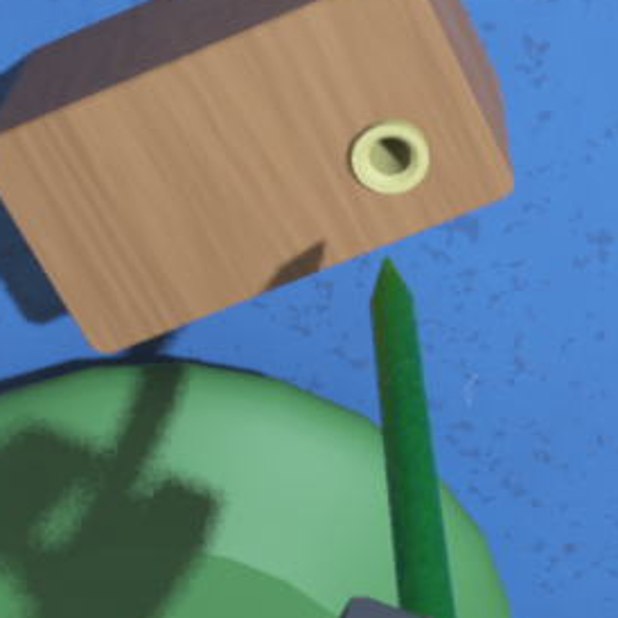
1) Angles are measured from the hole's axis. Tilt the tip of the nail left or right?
Right

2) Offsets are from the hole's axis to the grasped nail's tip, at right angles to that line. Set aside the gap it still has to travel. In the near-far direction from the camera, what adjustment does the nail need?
Move it nearer the camera.

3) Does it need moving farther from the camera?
No.

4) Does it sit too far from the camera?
Yes.

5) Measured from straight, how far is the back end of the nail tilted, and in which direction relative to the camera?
9°, away from the camera

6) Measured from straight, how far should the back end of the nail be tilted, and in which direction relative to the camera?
9°, toward the camera

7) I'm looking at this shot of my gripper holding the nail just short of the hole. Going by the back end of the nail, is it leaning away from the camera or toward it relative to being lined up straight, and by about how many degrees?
Away from the camera, 9°
